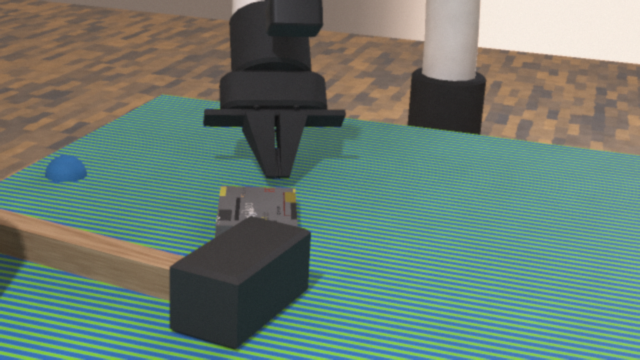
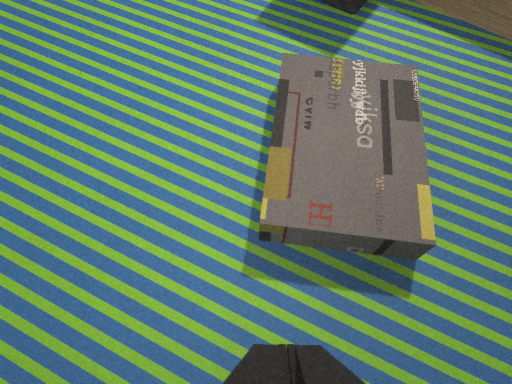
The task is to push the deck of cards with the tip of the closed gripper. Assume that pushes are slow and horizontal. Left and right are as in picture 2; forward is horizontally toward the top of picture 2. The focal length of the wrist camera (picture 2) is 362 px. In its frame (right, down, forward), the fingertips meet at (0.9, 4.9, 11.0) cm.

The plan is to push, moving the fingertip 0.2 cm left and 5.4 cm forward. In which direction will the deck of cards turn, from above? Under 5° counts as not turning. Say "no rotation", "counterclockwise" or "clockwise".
clockwise
